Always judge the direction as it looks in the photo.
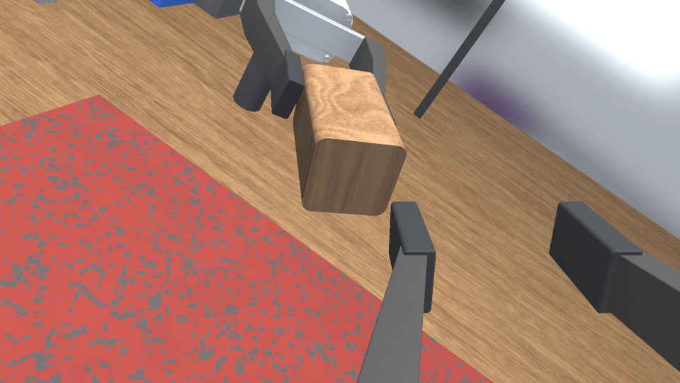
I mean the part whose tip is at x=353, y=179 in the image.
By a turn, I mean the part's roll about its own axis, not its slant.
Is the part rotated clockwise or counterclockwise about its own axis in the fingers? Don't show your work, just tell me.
counterclockwise
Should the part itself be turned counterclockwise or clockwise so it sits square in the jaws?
clockwise
